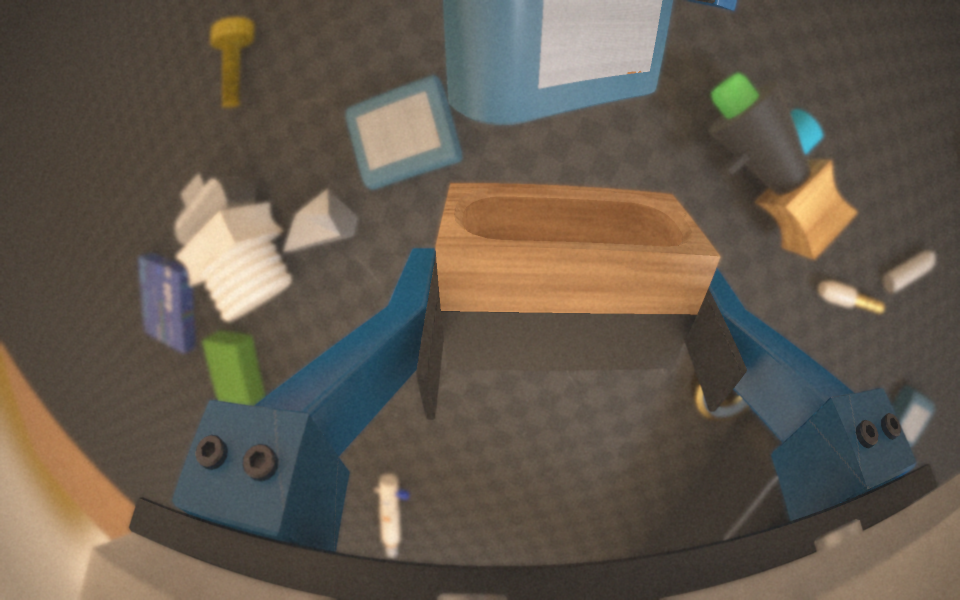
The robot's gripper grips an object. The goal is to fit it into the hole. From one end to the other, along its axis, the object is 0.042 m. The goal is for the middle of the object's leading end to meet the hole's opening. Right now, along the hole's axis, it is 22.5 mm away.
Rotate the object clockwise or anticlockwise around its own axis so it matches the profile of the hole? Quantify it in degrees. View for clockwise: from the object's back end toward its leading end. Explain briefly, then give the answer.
Across its leading end, its midline runs from [536, 78] to [593, 105]
Matched to the hole, that would run from [558, 77] to [570, 106]
So it's rolled about 35° anticlockwise
=> clockwise, 35°
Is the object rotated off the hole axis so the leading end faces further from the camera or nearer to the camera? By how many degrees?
further, 10°
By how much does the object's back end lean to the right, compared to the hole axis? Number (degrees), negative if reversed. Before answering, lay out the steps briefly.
Leading end at [563, 91]
10 mm back along its center line: [569, 33]
If it were straight, that would be at [567, 32]
The difference has a component of 2.0 px to the right
At about 6.48 px/mm, that's 2.0 / 6.48 = 0.3 mm
Its back end leans asin(0.3 / 10) = 2° that way, so its leading end points to the left
=> 2
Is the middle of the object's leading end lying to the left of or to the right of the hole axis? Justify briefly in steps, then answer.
Leading end at [563, 91], hole at [577, 212]
Gap along the axis ≈ 22.5 mm
Pushed straight in, it lands at [553, 209]
Its miss has a component of 24.3 px to the left
Scale that way ≈ 5.34 px/mm
Offset = 24.3 / 5.34 = 4.6 mm
=> left
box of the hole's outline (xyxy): [462, 190, 684, 241]
